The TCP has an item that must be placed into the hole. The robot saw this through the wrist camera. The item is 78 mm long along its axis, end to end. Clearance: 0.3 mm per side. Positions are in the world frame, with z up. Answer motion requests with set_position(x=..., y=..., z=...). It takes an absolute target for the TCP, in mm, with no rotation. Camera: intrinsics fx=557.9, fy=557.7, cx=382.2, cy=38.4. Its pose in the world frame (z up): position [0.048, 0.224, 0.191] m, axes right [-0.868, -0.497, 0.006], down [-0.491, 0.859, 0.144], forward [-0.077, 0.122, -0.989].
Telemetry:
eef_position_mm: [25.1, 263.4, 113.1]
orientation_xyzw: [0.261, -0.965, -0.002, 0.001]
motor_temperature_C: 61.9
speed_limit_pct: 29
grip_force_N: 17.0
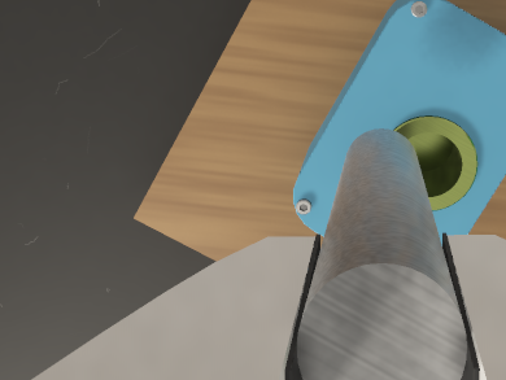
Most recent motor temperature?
61.9 C
